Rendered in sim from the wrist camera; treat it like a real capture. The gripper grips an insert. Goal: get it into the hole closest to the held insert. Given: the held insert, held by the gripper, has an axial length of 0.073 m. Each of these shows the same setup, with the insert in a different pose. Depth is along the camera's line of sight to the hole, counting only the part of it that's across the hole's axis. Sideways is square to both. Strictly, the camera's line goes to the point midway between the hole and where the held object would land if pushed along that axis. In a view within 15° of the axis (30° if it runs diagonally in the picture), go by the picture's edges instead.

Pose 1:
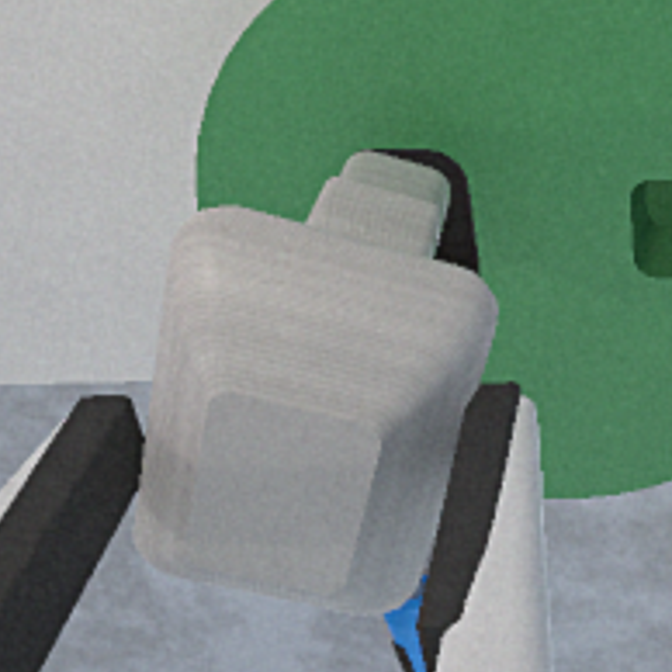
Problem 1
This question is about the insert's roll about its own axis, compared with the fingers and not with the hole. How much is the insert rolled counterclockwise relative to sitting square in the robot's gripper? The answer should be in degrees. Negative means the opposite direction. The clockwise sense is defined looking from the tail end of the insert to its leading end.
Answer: -20

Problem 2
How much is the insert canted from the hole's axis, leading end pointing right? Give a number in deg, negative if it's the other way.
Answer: -5

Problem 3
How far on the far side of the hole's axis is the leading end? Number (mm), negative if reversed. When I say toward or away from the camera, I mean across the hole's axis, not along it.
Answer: -5.0

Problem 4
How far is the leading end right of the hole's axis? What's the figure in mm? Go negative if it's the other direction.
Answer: -3.9

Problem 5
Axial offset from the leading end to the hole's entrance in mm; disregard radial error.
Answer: 10.0 mm

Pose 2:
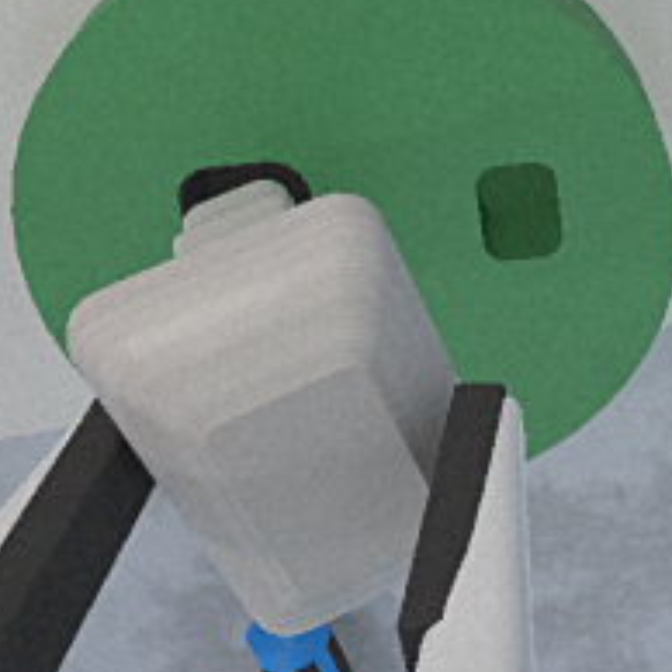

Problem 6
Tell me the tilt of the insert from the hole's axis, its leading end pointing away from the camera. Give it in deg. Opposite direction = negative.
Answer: 9

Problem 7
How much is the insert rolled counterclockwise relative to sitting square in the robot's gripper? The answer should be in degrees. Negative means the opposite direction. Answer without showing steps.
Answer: 14

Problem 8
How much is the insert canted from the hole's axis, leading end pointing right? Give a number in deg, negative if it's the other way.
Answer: -12

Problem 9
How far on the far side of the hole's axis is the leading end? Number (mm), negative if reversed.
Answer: -5.6

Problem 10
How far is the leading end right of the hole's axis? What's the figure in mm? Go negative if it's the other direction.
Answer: 1.1

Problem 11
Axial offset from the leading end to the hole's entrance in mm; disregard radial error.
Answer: 14.0 mm

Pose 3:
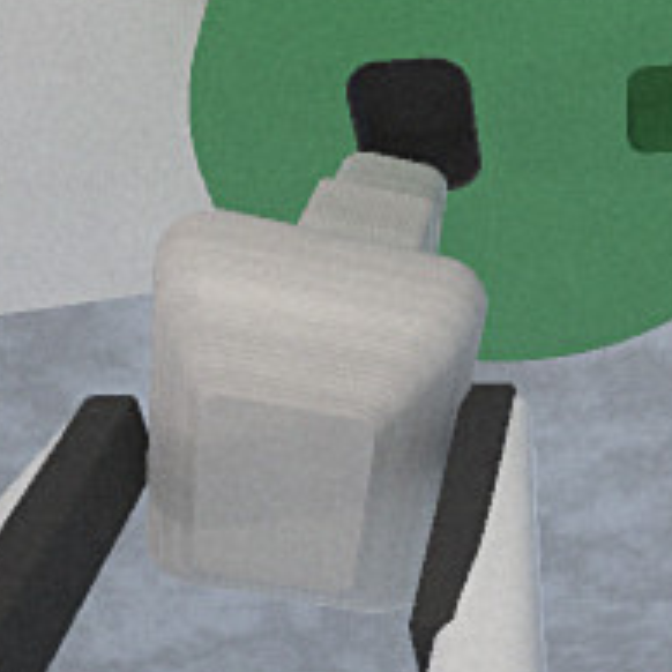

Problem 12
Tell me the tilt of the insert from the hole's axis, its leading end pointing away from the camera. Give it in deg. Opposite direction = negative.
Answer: 9

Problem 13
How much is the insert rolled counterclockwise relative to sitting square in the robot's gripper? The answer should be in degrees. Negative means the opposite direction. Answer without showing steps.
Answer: -16

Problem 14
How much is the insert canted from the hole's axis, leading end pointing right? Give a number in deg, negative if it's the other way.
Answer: 9

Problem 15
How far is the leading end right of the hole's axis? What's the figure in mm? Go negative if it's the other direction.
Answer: -4.3

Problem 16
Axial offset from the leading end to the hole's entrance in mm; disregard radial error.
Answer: 27.6 mm

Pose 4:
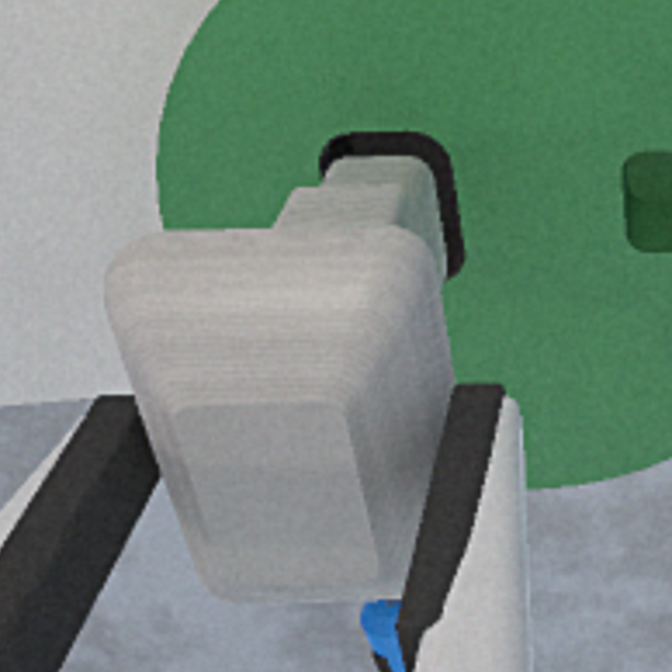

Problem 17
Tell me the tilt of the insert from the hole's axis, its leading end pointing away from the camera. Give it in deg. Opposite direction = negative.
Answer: 0

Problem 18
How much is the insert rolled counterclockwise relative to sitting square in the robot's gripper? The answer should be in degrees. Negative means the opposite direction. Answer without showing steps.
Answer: 0

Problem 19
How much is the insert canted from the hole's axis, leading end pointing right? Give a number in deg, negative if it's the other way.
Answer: 0

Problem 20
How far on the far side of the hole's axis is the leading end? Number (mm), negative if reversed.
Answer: 0.0

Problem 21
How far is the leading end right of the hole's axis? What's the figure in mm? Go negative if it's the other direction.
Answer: 0.0

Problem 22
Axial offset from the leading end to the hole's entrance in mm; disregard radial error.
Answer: 3.3 mm

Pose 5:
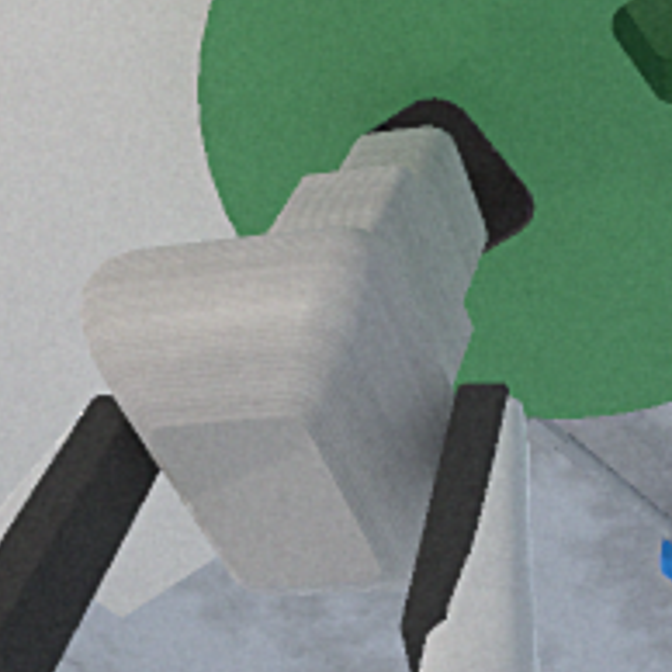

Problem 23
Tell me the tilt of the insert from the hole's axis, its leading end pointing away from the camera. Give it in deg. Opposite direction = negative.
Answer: -7

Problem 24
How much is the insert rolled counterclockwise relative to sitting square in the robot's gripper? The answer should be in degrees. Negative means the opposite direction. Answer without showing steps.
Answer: 10

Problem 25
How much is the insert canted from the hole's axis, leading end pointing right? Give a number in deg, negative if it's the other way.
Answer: 5

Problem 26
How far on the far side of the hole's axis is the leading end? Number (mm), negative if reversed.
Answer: -1.8

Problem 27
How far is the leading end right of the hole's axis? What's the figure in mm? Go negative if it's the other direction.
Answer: -3.4

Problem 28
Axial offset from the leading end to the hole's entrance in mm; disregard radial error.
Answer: 8.1 mm

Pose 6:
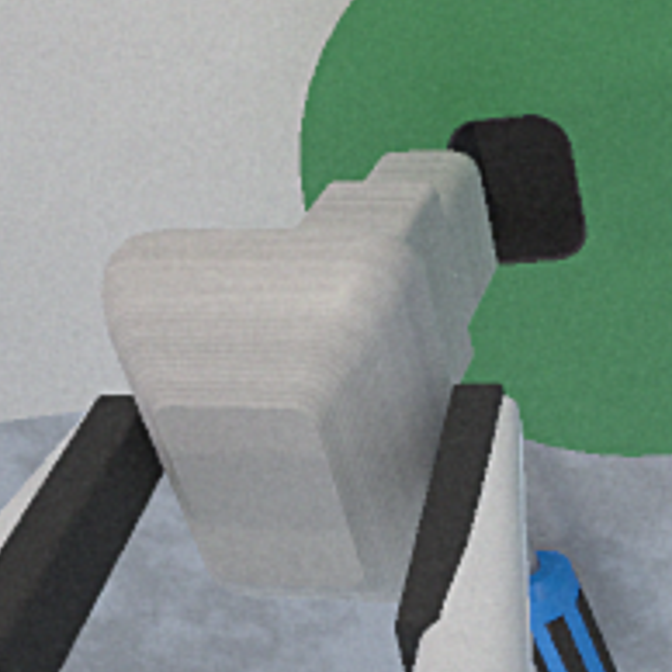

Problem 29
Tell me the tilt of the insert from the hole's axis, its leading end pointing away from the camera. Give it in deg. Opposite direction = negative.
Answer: -3

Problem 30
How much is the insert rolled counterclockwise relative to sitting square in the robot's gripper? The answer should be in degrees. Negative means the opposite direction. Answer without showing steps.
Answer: 3

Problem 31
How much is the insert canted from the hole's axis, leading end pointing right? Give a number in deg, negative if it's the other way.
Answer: 6

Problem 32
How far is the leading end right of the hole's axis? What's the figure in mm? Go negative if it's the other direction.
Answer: -11.5

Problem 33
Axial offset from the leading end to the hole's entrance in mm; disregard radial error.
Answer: 15.9 mm

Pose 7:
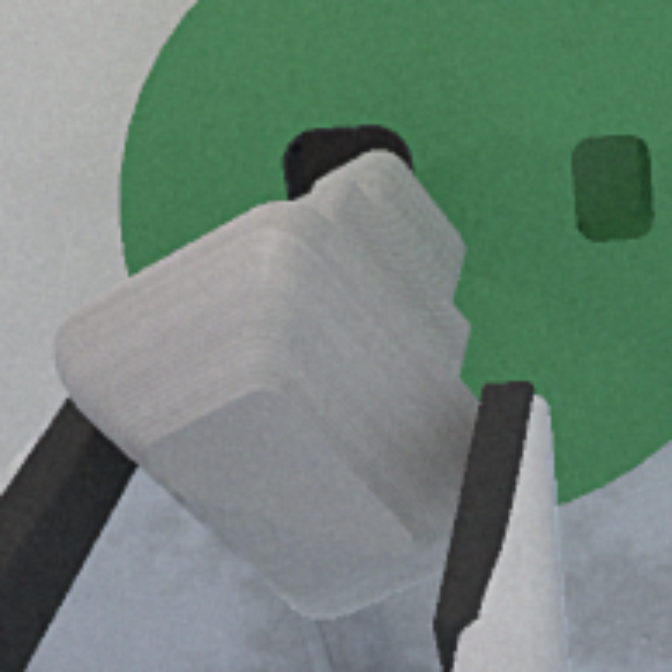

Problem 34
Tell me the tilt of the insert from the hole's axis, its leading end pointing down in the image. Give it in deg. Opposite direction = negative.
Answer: -17

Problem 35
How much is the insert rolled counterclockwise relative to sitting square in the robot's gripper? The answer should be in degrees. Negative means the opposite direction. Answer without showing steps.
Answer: 28

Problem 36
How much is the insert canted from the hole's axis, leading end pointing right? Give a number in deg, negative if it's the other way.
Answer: 8

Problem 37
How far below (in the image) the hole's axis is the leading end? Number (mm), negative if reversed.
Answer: -0.6

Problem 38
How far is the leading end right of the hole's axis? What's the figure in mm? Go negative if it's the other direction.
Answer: 7.6

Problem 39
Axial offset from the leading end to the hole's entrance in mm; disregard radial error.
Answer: Unclear when looking along the axis: probably 0 to 18 mm. A side view would help.

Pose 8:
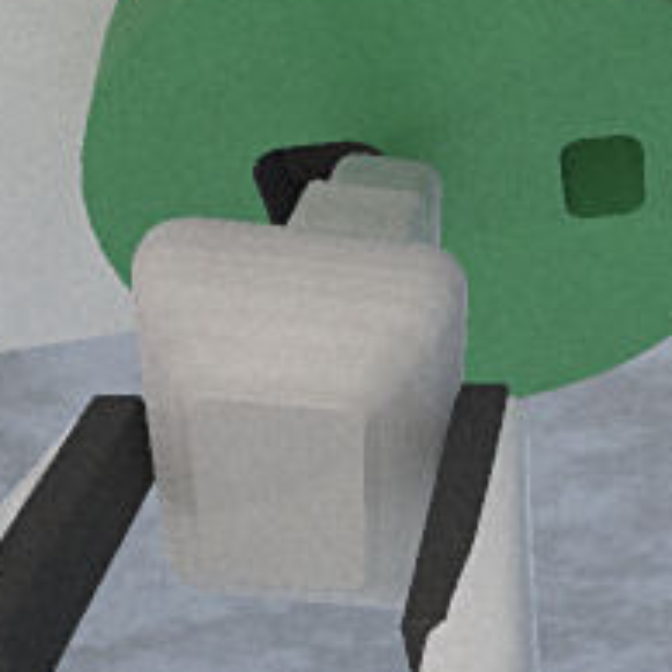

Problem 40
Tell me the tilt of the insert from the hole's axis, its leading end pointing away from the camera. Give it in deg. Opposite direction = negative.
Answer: 17

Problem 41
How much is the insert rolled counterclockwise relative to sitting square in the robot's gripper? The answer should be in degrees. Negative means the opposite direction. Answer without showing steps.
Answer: -10

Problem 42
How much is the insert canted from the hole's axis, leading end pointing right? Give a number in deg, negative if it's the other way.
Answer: 11

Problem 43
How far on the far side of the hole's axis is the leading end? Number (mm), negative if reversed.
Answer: -3.6

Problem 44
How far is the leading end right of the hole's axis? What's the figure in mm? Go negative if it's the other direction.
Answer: 9.4

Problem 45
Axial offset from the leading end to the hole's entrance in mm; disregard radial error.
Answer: 6.2 mm
